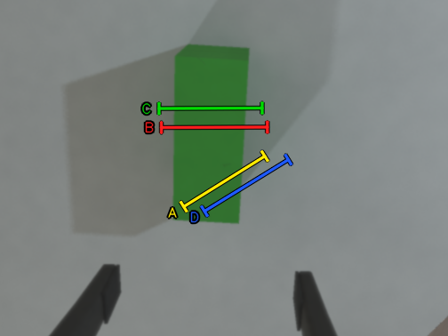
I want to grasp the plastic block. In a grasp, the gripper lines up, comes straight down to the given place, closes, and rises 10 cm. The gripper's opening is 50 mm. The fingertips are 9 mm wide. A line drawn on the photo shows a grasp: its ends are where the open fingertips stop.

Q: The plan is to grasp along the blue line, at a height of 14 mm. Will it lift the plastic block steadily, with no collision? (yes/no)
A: no
